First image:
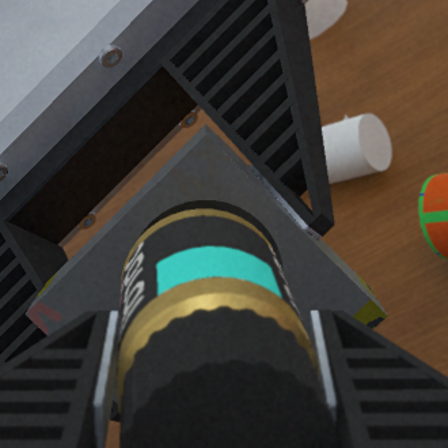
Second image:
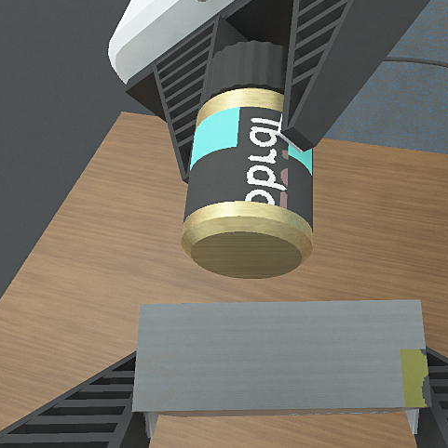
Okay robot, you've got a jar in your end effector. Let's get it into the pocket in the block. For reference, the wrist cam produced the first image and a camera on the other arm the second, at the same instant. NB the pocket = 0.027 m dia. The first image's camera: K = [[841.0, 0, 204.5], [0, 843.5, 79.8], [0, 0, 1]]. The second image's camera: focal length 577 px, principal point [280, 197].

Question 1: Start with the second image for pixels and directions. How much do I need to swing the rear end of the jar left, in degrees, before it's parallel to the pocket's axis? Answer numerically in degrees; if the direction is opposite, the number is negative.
3
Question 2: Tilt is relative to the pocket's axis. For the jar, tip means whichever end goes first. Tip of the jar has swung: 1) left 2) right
1
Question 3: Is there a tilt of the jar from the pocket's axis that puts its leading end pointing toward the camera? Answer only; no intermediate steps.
yes
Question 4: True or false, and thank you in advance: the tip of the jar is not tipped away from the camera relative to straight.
True
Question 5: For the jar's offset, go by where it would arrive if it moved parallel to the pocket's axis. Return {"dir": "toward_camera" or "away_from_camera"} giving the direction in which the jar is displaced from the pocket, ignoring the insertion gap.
{"dir": "toward_camera"}
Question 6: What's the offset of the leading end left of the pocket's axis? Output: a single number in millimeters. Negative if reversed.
2
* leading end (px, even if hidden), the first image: [200, 279]
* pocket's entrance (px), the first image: [205, 277]
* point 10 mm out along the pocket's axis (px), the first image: [205, 295]
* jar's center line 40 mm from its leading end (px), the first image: [226, 433]
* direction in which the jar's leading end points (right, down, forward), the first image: [-0.08, -0.20, 0.98]
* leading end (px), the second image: [246, 257]
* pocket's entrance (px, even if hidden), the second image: [255, 321]
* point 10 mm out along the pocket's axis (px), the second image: [255, 269]
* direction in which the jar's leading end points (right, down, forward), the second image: [-0.03, 0.86, -0.51]
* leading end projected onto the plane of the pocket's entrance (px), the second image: [246, 318]
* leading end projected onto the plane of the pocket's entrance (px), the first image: [201, 259]
